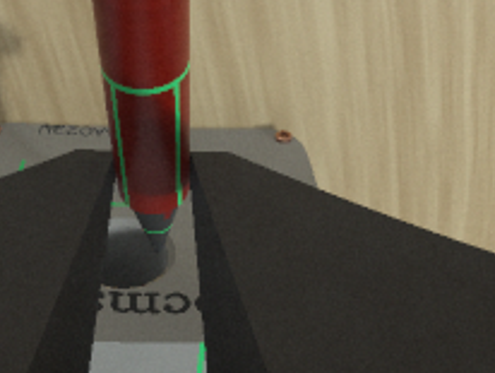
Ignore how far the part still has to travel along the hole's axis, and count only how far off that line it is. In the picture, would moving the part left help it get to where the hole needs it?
Yes

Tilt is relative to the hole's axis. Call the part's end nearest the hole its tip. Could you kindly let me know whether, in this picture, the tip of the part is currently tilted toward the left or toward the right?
The tip is tilted toward the right.

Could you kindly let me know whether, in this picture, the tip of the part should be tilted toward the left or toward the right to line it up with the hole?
The tip should be tilted toward the left.

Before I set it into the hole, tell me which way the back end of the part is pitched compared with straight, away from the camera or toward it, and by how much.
Toward the camera by 17°

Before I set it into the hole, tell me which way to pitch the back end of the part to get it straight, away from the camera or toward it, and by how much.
Away from the camera by 17°

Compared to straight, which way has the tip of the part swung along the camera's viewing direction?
Away from the camera

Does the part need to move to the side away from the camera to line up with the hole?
Yes

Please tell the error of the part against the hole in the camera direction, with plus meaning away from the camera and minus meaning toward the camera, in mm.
-3 mm
